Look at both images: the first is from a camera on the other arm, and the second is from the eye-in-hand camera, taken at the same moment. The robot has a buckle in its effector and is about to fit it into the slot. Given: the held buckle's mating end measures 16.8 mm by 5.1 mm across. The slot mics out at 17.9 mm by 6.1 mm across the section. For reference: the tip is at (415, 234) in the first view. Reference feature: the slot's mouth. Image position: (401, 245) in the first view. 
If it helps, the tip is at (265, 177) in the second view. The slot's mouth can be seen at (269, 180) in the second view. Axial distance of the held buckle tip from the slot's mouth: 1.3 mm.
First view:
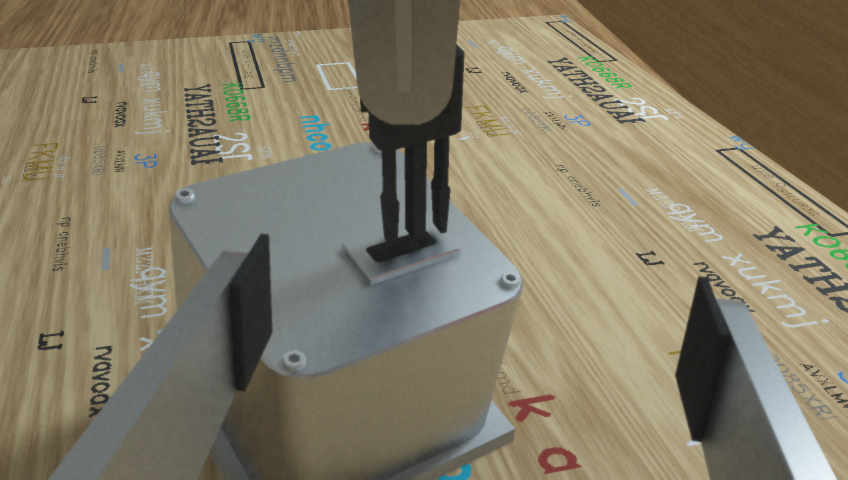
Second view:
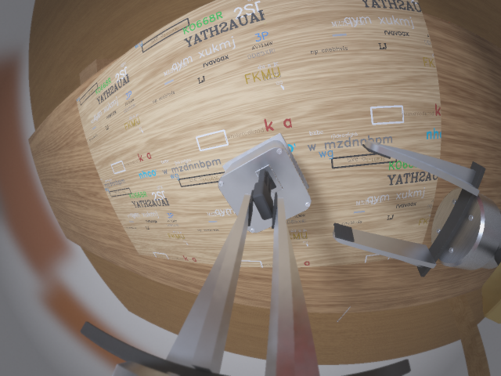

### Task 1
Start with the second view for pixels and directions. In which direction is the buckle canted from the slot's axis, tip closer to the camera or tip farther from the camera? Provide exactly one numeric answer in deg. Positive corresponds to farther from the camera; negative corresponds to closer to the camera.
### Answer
-7
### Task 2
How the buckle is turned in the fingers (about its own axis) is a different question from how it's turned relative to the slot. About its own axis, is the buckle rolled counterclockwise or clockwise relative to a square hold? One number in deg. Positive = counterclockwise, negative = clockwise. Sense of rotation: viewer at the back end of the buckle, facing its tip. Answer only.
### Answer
+27
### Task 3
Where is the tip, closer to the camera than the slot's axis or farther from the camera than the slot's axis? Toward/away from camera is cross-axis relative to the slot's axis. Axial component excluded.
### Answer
closer
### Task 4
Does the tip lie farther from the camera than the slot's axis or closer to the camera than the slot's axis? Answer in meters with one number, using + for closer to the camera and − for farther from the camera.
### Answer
+0.003
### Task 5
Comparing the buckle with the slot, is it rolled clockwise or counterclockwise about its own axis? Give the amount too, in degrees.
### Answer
clockwise, 8°
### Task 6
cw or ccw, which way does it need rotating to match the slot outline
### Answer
ccw
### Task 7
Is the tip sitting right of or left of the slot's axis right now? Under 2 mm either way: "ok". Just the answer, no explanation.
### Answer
left
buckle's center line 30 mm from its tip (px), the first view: (415, 131)
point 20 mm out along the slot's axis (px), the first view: (410, 180)
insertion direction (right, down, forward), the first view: [-0.12, 0.76, 0.64]
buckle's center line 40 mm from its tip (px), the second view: (263, 200)
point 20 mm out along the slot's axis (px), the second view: (269, 188)
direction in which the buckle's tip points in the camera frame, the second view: [0.11, -0.46, 0.88]
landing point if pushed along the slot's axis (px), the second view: (265, 176)
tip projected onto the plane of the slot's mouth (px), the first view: (414, 238)
